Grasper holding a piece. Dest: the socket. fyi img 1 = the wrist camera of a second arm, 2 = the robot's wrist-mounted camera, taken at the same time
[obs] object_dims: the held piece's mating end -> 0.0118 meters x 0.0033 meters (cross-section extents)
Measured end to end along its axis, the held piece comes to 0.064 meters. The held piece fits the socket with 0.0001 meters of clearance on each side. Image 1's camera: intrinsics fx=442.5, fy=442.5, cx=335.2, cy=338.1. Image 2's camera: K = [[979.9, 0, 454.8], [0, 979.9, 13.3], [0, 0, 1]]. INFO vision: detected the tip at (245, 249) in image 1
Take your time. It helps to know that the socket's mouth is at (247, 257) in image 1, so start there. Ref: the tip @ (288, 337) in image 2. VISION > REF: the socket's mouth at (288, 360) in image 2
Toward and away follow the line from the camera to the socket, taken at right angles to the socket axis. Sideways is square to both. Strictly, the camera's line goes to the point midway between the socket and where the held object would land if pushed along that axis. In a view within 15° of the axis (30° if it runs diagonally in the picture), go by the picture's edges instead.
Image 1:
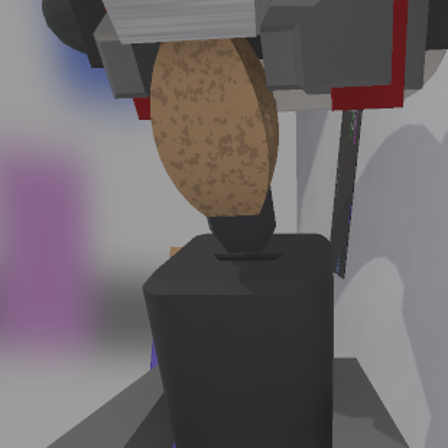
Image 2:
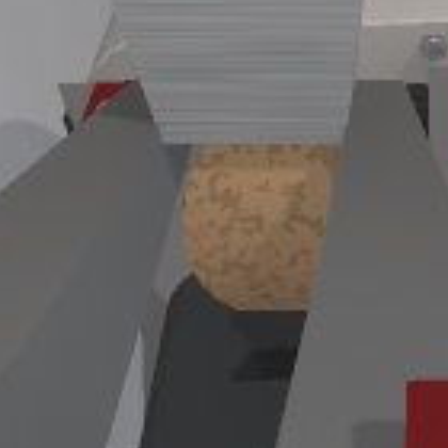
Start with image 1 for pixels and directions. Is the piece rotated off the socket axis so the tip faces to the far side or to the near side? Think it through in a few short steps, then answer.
If it were straight, the piece would be seen about 75° from end-on
It's seen about 63° from end-on
Its tail end leans 75 - 63 = 12° to the near side, so its tip points to the far side
Final answer: far side
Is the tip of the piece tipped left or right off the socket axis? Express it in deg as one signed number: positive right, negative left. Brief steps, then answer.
Tip at (245, 249)
30 mm back along its center line: (205, 49)
If it were straight, that would be at (226, 49)
The difference has a component of 20.2 px left
At about 7.28 px/mm, that's 20.2 / 7.28 = 2.8 mm
Its tail end leans asin(2.8 / 30) = 5° that way, so its tip points right
Final answer: 5
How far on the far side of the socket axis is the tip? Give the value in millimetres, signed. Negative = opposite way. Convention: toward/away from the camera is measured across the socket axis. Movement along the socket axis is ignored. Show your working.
Image 1: tip at (245, 249), socket at (247, 257)
Image 2: tip at (288, 337), socket at (288, 360)
Let g be the gap along the axis, d the offset away from image 1's camera, and s the offset to the right in image 1
s ≈ -0.4 mm
In image 1 it looks 1.4 mm out along the axis: 0.96 g + 0.28 d = 1.4
In image 2 it looks 2.3 mm out along the axis: 0.5 g - 0.86 d + 0.11 s = 2.3
Solving: g = 1.9 mm, d = -1.6 mm
Final answer: -1.6
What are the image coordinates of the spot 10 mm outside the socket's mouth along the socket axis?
(242, 201)
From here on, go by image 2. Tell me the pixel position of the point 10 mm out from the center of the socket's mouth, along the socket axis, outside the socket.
(275, 312)
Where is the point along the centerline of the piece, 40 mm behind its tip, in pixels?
(258, 28)
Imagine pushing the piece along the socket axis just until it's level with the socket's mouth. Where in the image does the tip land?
(290, 346)
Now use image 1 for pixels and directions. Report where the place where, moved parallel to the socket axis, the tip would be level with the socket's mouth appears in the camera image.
(246, 259)
